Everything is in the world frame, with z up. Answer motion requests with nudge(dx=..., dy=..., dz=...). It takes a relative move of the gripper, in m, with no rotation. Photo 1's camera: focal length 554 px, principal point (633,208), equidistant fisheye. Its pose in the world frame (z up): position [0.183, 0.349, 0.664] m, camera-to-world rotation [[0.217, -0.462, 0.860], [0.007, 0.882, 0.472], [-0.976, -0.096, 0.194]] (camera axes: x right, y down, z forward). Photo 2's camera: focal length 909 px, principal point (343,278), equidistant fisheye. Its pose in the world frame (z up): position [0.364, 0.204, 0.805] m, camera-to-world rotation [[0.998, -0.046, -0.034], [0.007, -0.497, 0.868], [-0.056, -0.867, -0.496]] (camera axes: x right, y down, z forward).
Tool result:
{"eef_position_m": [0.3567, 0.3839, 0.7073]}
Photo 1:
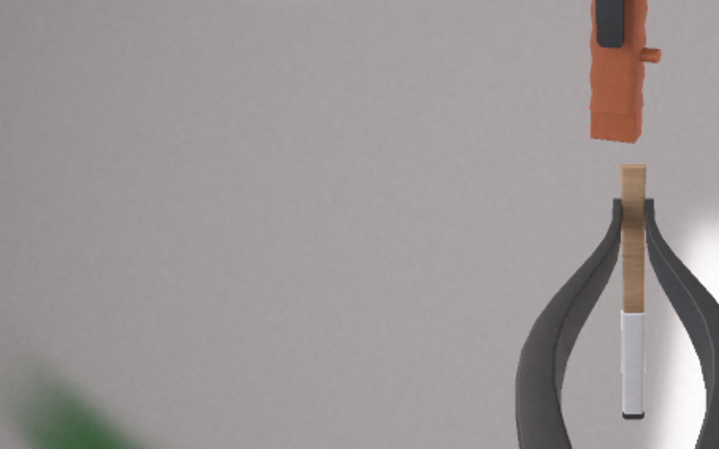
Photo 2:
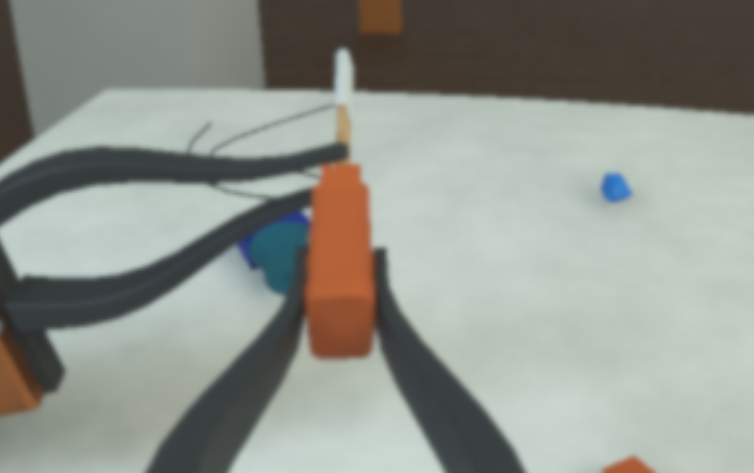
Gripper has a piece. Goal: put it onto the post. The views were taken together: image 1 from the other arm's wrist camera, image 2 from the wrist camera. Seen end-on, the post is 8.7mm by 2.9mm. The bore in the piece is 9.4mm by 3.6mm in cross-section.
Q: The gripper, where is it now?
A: [0.3567, 0.3839, 0.7073]
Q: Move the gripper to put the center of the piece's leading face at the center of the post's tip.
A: nudge(dx=-0.0002, dy=0.0105, dz=-0.0061)
